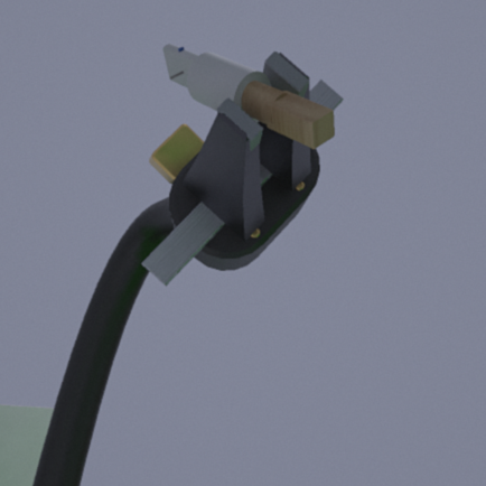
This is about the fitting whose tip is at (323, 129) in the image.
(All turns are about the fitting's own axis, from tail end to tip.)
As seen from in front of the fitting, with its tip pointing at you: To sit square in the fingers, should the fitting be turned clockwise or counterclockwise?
counterclockwise
